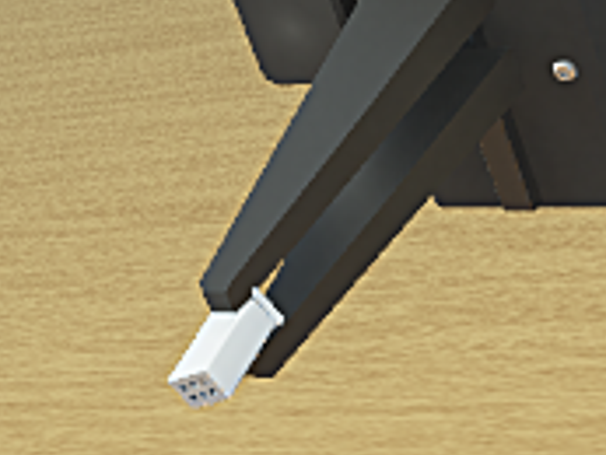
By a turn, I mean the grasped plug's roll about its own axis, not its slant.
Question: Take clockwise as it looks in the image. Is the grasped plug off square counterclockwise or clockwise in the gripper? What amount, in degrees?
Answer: 20° counterclockwise
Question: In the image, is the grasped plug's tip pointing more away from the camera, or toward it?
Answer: Toward
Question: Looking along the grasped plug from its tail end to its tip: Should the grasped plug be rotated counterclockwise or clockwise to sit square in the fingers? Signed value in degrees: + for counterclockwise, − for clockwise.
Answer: 20
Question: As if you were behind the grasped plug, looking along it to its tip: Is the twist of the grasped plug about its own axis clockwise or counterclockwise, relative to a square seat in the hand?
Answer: Clockwise
